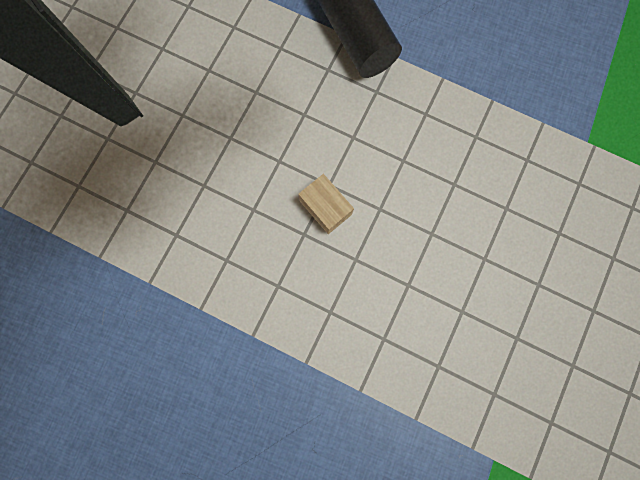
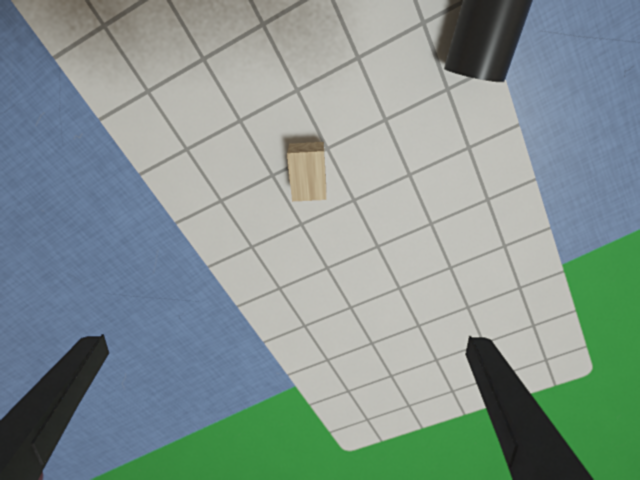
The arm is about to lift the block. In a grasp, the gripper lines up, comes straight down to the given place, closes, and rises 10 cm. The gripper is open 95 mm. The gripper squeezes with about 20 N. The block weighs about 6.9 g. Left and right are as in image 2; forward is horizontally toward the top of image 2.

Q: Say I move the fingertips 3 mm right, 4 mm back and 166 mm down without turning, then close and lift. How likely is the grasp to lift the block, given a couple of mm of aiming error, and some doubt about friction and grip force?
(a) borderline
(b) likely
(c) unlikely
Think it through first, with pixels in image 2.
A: Open fingertips: (231, 156) and (393, 156)
Their height above the table: 9 mm
Way in: clear.
The fingers overlap it by 10 mm from their tips.
Width at the pads: 20 mm
Once gripped, the pads press on it head-on.
Weight: about 6.9 g
Center of mass: (307, 171), 9 mm horizontally from the middle of where it's gripped
The pads can hold that.
Answer: b

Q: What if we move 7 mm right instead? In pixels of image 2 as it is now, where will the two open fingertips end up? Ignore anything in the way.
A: (131, 343) and (491, 345)
